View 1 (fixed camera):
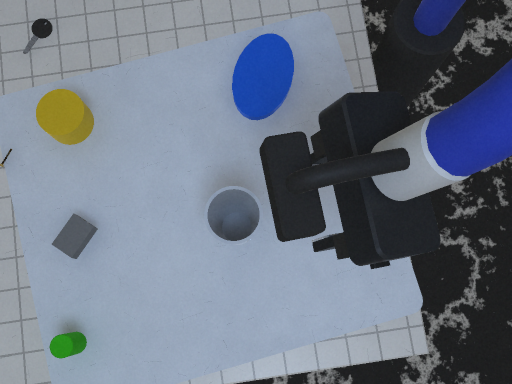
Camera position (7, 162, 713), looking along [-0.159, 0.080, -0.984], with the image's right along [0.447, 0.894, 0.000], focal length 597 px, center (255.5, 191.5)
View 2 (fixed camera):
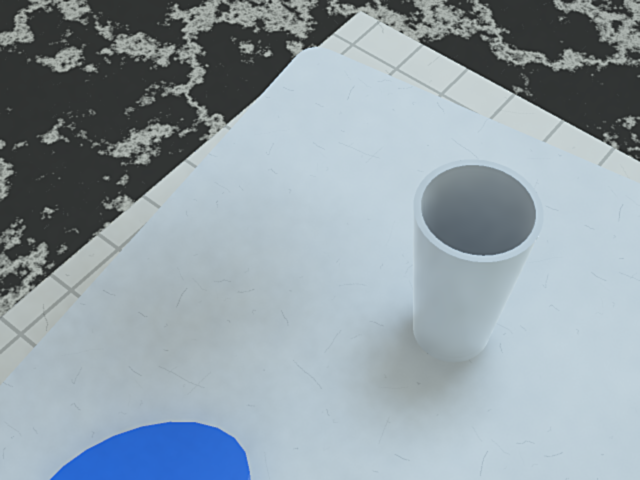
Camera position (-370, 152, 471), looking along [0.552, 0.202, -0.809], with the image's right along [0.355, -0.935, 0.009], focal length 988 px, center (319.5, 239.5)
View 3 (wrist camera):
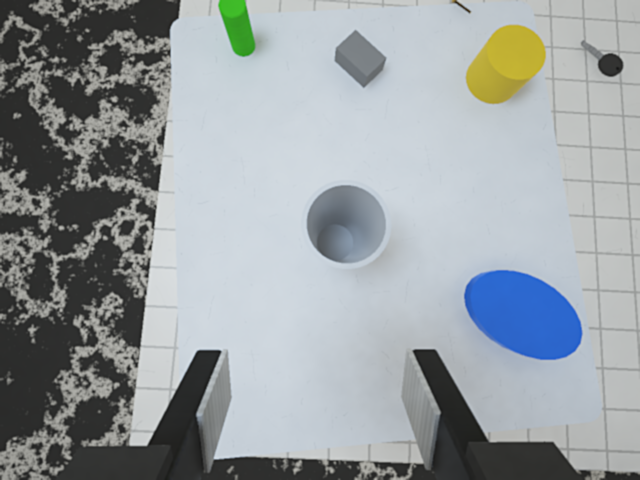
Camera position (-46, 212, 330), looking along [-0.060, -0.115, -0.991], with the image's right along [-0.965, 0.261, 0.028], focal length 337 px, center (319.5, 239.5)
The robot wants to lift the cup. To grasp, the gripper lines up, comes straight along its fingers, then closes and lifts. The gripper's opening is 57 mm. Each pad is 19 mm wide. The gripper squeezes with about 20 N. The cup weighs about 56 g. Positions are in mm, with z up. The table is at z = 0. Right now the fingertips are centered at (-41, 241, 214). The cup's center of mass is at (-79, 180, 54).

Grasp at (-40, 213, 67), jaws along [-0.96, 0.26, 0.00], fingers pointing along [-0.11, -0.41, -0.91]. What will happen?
The fingers miss it, and close on air.
